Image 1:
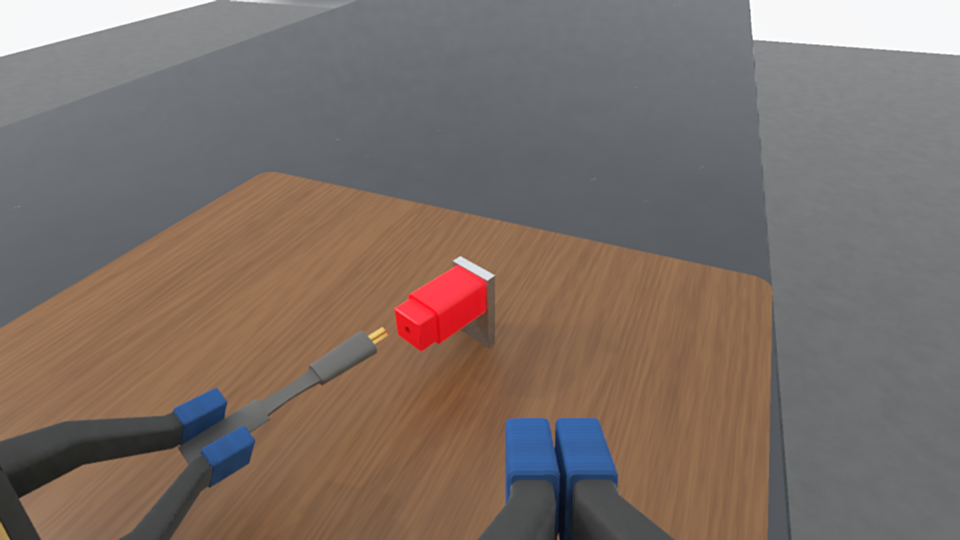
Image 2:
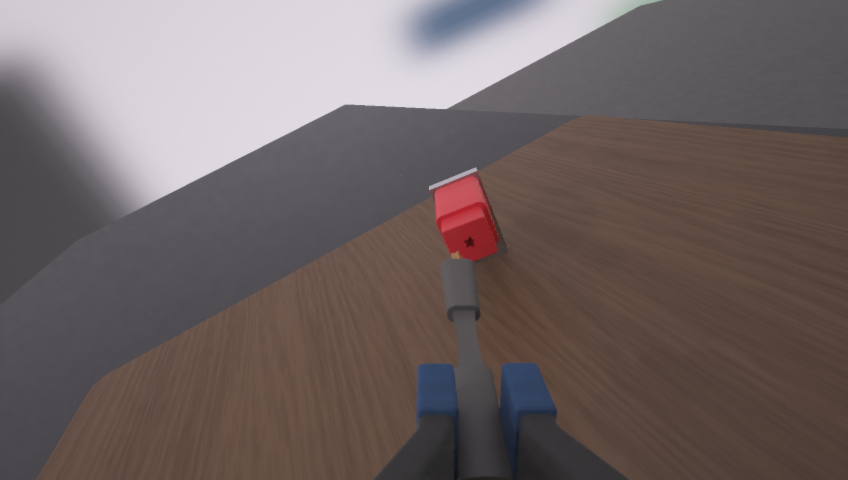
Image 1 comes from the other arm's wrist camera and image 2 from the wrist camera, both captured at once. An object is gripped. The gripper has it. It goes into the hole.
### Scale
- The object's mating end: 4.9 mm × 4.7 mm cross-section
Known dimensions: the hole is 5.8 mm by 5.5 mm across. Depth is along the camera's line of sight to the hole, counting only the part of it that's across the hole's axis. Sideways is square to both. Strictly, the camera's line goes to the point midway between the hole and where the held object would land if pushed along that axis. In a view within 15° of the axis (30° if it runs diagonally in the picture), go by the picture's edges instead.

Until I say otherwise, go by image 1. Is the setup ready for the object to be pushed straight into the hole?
No. Twist the object 23 degrees counterclockwise, as seen from its back end. Move the object 5.6 mm toward the bottom of the picture and 3.4 mm to the near side. Then push it straight in.
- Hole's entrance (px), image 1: [407, 330]
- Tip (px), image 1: [384, 331]
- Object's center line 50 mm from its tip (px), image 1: [293, 389]
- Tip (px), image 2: [456, 255]
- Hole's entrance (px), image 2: [470, 242]
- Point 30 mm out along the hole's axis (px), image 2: [477, 280]
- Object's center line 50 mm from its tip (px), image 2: [466, 336]
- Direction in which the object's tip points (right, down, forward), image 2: [0.00, -0.45, 0.89]
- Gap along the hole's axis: 9.0 mm
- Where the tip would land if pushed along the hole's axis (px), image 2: [454, 245]
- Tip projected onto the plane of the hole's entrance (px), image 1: [399, 322]
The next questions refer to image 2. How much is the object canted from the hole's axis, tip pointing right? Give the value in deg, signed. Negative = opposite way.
0
